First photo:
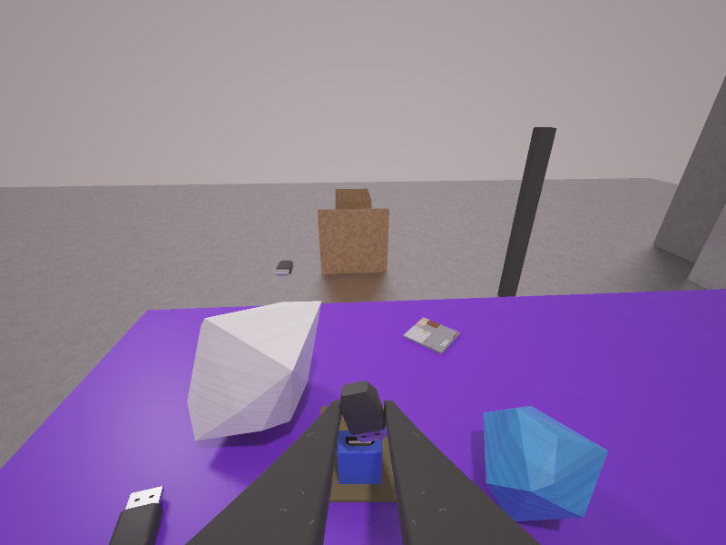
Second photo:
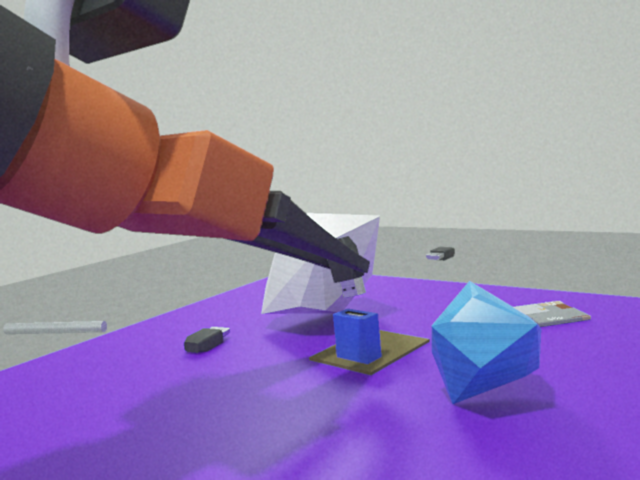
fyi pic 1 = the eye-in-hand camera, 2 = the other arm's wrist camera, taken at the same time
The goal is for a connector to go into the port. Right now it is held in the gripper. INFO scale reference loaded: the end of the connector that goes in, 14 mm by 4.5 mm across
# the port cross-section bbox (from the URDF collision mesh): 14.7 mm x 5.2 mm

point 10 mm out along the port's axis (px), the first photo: (359, 427)
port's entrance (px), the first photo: (360, 441)
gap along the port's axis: 12.5 mm
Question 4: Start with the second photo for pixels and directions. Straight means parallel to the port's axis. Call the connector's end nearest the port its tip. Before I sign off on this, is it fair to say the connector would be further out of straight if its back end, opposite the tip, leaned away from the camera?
Yes
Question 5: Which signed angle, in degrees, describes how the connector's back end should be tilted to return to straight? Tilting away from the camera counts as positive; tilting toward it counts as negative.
-10°
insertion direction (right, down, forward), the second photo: [0.09, 0.98, 0.18]
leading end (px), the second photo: (353, 295)
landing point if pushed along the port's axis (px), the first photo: (372, 454)
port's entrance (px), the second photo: (355, 313)
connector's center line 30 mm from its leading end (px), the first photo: (355, 390)
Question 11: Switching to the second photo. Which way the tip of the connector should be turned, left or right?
It should be turned to the left.
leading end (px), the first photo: (372, 437)
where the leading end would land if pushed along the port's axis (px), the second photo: (355, 318)
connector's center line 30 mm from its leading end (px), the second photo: (338, 241)
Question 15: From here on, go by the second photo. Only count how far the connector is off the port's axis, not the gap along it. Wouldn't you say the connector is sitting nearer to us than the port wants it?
Yes
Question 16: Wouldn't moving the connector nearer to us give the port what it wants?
No
